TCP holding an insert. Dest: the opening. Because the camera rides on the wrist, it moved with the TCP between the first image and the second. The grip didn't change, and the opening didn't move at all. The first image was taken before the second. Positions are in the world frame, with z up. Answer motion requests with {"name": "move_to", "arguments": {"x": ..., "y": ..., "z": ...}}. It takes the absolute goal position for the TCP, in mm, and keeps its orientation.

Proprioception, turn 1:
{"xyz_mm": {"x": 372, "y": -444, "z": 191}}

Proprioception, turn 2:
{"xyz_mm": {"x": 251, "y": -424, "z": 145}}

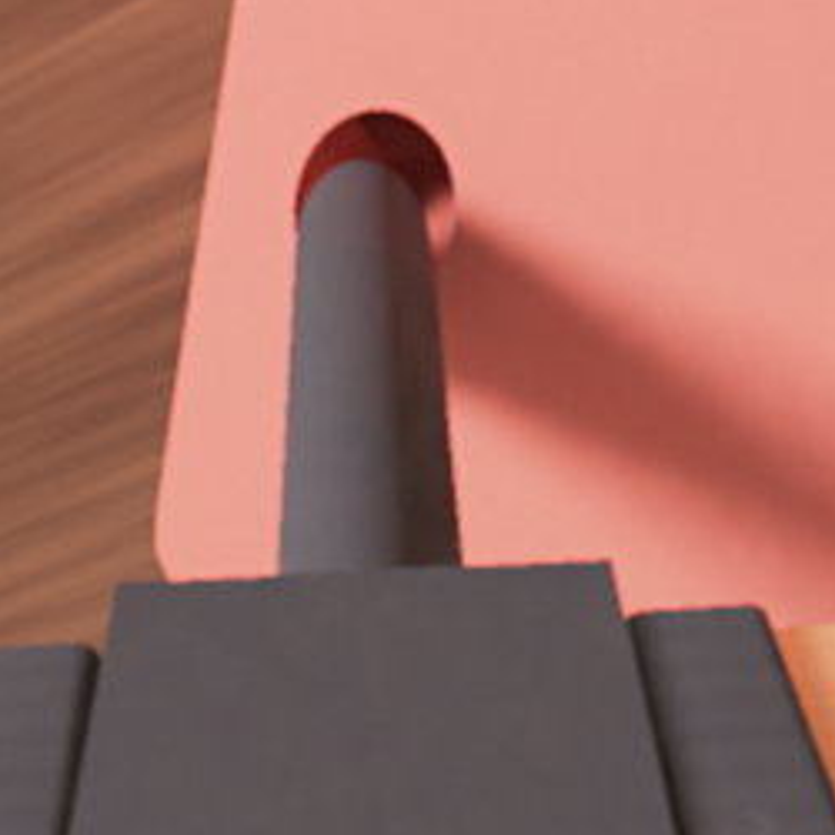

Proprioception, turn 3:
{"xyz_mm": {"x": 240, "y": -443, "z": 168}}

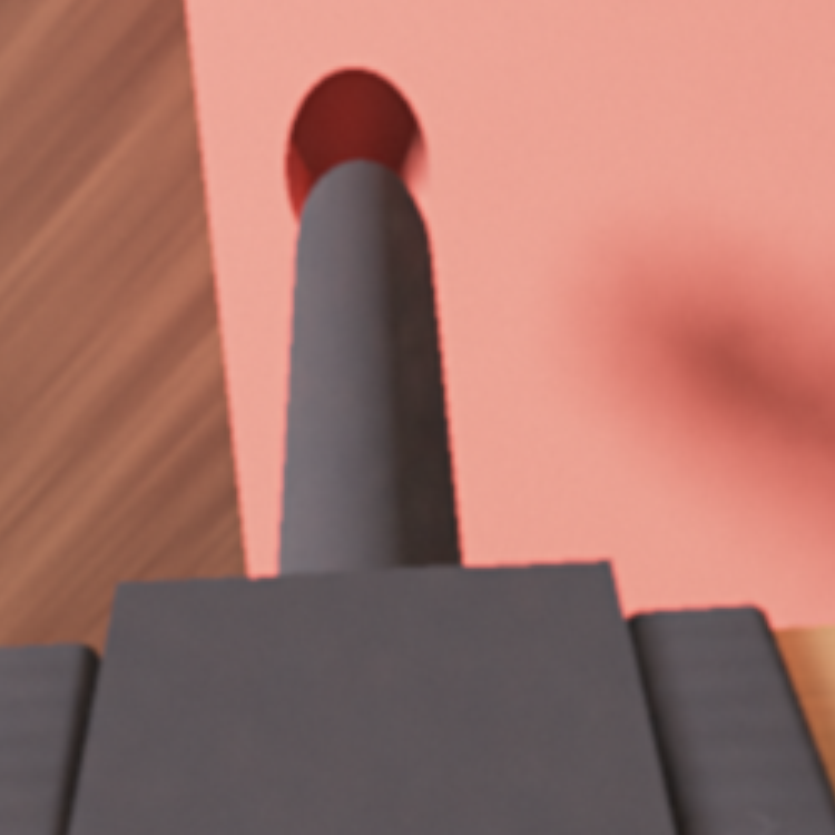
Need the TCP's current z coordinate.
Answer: 168 mm

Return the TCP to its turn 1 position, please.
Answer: {"name": "move_to", "arguments": {"x": 372, "y": -444, "z": 191}}

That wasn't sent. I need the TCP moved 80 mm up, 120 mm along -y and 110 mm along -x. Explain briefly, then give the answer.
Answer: Now at {"x": 240, "y": -443, "z": 168}
Move by {"x": -110, "y": -120, "z": 80}
x: 240 - 110 = 130
y: -443 - 120 = -563
z: 168 + 80 = 248
Answer: {"name": "move_to", "arguments": {"x": 130, "y": -563, "z": 248}}
